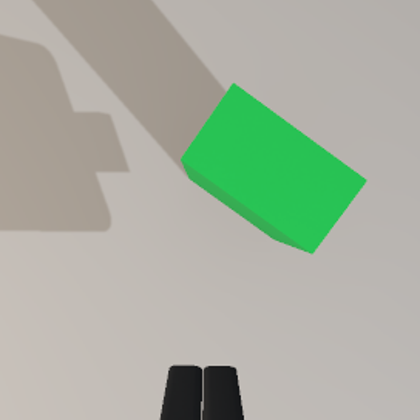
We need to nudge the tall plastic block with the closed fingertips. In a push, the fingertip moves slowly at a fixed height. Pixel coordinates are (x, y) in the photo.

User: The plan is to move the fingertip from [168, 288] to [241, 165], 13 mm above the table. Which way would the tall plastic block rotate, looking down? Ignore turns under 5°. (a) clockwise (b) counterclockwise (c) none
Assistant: a
